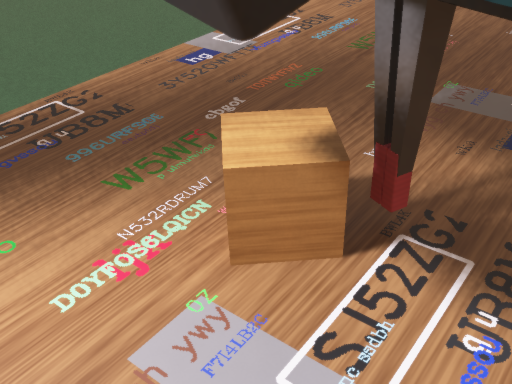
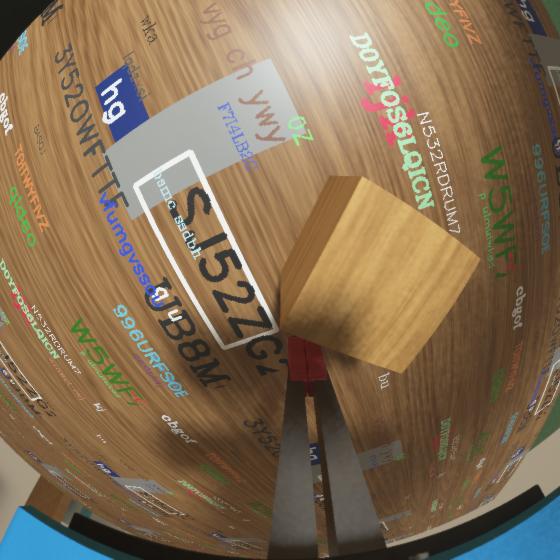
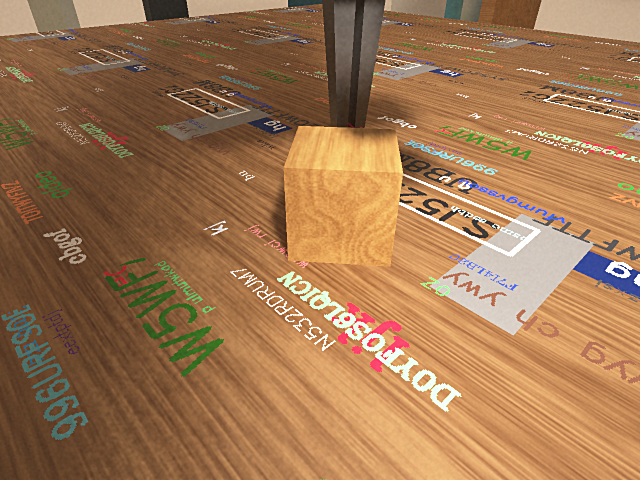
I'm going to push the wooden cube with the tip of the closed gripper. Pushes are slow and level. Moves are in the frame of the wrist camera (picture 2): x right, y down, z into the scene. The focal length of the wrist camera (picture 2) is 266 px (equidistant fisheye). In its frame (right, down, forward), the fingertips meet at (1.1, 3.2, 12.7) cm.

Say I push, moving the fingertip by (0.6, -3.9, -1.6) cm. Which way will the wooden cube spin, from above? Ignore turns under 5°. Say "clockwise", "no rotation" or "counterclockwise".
clockwise

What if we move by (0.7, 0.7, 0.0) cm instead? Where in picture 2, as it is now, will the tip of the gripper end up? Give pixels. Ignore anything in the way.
(316, 357)
